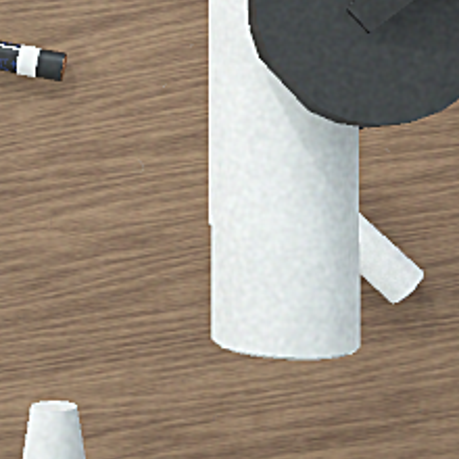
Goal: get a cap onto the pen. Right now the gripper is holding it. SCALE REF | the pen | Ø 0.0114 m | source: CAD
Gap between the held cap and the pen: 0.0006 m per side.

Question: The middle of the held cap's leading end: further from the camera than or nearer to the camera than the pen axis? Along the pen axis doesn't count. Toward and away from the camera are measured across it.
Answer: further
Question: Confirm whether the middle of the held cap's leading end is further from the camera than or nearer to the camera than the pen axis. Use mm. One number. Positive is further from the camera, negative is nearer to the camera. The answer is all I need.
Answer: 28.3
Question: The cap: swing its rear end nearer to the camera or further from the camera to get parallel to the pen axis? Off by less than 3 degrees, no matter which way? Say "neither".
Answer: further
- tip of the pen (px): [54, 406]
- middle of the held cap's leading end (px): [284, 342]
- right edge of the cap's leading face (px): [358, 345]
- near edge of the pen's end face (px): [50, 411]
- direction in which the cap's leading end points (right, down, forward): [-0.01, 1.00, -0.04]
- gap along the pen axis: 0.6 mm
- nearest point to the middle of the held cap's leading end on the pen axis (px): [54, 397]
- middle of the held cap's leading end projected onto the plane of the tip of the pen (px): [284, 349]
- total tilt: 4 degrees
